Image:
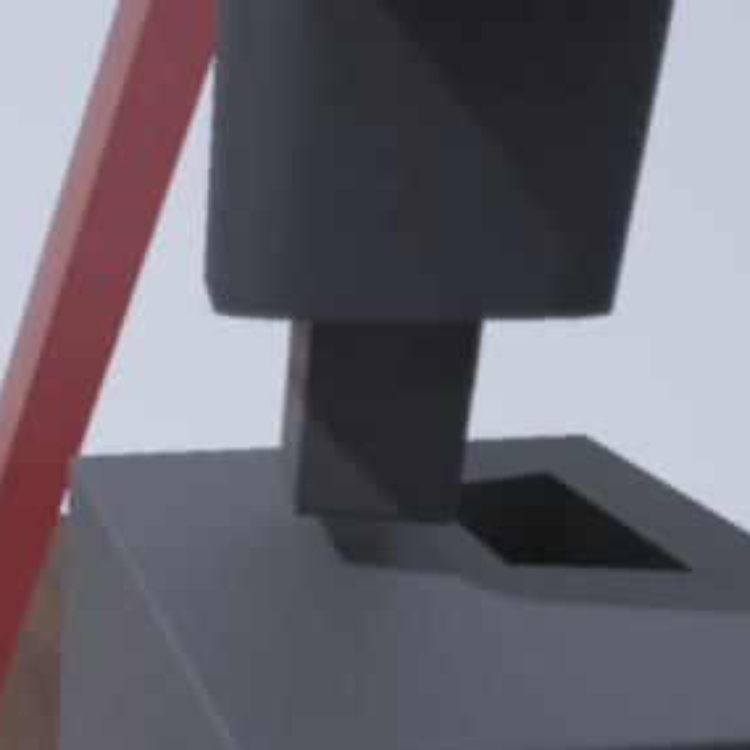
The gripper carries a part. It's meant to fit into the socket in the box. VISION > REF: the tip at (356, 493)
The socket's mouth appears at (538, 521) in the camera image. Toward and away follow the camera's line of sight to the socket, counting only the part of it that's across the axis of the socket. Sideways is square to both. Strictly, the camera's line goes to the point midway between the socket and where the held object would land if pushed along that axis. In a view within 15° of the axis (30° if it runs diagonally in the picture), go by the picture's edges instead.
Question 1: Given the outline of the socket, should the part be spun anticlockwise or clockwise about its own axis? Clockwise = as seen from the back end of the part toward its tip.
anticlockwise

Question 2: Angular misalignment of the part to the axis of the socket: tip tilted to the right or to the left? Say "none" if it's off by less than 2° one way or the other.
right

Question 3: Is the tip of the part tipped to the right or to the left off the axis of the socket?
right

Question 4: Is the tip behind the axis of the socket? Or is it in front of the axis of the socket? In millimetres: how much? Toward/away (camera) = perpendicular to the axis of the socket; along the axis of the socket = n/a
5 mm in front

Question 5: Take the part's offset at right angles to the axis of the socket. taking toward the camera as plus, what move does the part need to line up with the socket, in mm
-5 mm

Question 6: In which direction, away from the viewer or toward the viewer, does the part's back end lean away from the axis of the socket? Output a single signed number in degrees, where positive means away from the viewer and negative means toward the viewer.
6

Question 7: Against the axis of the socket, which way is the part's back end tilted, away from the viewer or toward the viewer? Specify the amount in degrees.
6° away

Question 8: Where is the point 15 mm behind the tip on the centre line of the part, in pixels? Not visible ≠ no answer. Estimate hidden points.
(392, 175)

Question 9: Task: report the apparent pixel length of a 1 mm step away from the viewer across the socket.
6.2

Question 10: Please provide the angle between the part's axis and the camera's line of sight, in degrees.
77

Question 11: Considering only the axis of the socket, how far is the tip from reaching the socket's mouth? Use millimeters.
2 mm

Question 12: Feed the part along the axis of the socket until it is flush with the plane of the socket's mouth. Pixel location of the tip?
(350, 533)

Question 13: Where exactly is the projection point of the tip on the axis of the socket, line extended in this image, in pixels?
(547, 481)
